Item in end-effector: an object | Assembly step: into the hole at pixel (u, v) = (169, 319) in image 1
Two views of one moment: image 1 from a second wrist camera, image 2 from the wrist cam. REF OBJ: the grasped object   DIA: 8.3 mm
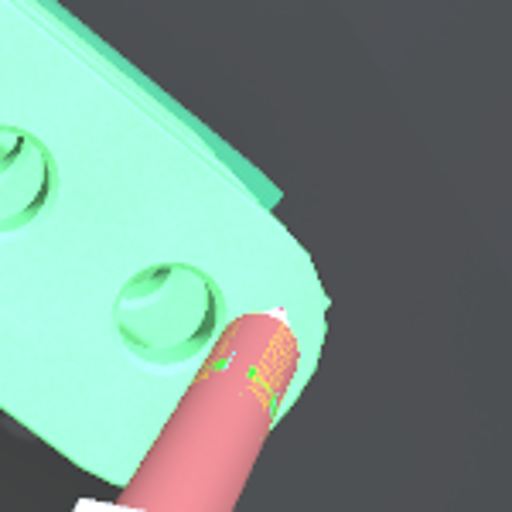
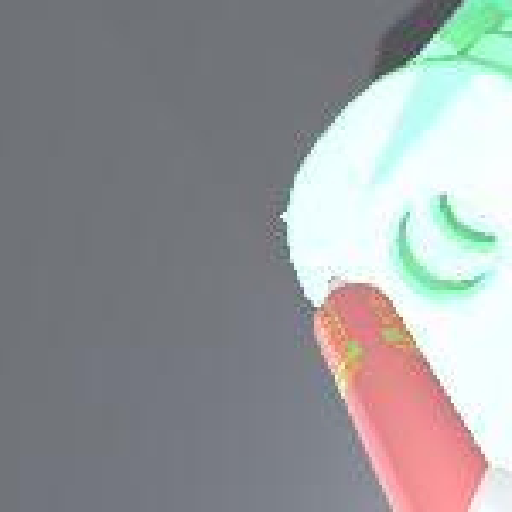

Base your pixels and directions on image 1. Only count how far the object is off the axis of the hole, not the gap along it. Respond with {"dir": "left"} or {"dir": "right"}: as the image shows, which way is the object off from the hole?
{"dir": "right"}

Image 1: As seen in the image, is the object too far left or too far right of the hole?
Too far right

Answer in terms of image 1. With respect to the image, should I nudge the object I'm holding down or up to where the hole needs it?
down

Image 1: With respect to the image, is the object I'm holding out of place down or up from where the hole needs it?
up

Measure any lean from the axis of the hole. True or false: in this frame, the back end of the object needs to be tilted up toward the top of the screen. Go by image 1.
False

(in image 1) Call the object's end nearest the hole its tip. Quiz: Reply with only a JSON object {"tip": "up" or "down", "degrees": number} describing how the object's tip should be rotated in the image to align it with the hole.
{"tip": "up", "degrees": 2}

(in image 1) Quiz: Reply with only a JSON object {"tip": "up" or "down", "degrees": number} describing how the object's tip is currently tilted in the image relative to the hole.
{"tip": "down", "degrees": 2}

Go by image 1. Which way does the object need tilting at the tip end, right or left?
Left

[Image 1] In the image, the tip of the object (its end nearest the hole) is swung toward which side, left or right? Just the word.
right
